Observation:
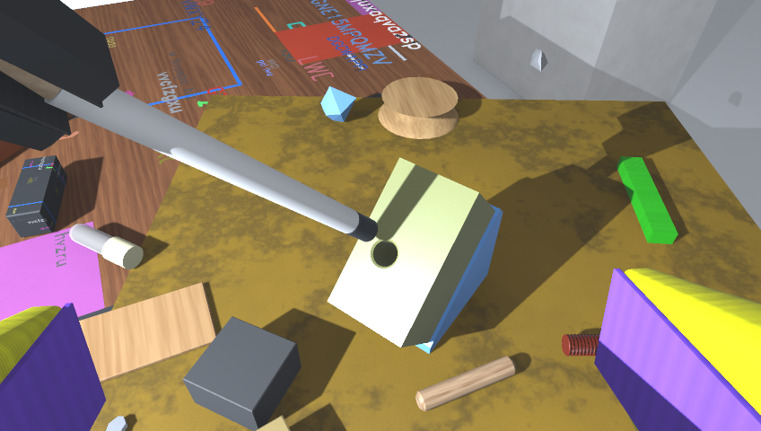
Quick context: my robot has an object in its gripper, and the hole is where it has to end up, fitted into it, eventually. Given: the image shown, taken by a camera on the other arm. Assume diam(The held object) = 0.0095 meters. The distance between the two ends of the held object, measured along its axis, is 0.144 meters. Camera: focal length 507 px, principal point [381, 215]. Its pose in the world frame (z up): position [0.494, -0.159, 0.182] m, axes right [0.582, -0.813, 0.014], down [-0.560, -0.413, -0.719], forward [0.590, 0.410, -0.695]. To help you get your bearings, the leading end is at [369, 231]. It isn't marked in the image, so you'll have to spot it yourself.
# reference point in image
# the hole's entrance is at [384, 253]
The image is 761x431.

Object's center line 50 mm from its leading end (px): [285, 191]
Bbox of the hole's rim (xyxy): [372, 240, 396, 266]
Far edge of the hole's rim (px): [373, 249]
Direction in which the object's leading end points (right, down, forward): [0.52, 0.28, 0.80]
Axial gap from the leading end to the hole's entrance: 8.2 mm
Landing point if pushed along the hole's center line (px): [376, 234]

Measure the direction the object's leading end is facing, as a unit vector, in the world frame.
[0.62, -0.21, -0.75]

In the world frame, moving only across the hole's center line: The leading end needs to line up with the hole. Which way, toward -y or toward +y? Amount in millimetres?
-y, 7.0 mm

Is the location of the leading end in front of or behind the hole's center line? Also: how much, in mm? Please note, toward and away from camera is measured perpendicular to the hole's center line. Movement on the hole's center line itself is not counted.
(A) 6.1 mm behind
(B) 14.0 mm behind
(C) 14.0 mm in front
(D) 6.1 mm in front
A

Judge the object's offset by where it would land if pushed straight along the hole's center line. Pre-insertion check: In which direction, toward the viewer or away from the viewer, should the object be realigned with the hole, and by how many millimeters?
Toward the viewer, 6.1 mm

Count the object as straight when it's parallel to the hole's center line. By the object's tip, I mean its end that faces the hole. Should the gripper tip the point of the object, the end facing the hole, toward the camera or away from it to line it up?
Away from it

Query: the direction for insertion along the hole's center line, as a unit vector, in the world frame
[0.65, 0.00, -0.76]

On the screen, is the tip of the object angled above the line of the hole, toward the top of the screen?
No

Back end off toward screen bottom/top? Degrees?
Toward screen top, 3°

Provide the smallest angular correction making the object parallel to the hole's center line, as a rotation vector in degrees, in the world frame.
[9, -1, 8]
